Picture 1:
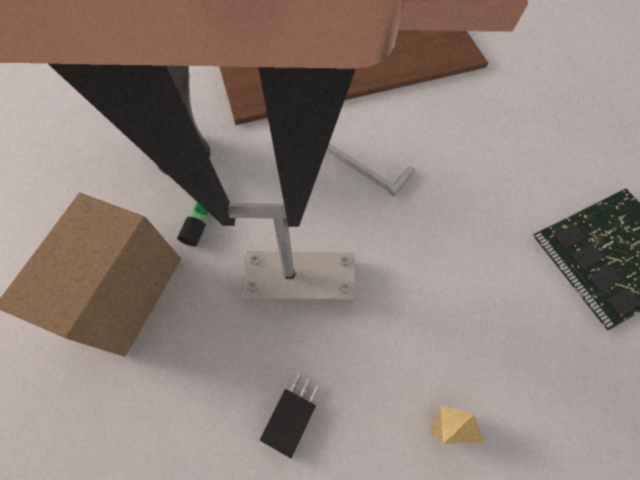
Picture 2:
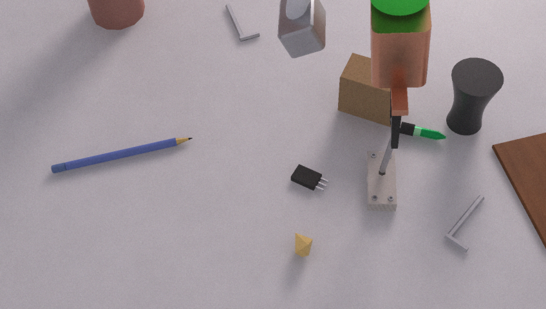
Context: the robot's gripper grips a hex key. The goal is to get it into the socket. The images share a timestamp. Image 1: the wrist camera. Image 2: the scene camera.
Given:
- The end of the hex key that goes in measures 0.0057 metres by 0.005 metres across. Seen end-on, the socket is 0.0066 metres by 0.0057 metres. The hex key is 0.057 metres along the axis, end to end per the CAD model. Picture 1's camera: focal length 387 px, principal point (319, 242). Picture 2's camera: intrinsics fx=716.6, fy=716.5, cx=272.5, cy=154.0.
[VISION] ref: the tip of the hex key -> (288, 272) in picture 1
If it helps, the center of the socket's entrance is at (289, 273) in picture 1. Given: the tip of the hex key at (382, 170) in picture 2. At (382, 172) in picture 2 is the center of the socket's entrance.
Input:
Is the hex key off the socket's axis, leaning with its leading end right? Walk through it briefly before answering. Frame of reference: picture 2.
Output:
Leading end at (382, 170)
30 mm back along its center line: (388, 151)
If it were straight, that would be at (385, 151)
The difference has a component of 3.6 px right
At about 1.16 px/mm, that's 3.6 / 1.16 = 3.1 mm
Its tail end leans asin(3.1 / 30) = 6° that way, so its leading end points left
Answer: no
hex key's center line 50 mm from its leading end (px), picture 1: (280, 216)
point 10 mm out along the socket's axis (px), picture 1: (288, 266)
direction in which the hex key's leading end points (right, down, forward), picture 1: [-0.01, 0.50, 0.87]
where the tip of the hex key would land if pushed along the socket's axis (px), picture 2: (381, 171)
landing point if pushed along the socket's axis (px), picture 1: (288, 273)
